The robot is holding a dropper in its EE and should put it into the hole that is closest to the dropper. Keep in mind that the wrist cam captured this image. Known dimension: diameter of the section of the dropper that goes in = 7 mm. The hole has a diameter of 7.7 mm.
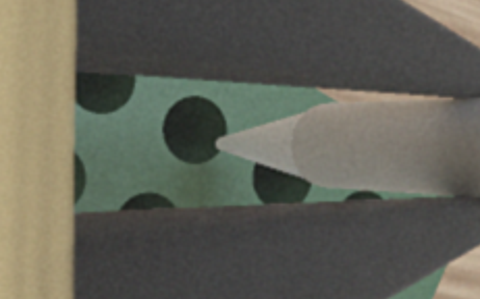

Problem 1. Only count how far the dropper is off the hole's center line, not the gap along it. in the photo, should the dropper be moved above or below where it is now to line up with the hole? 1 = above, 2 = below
1
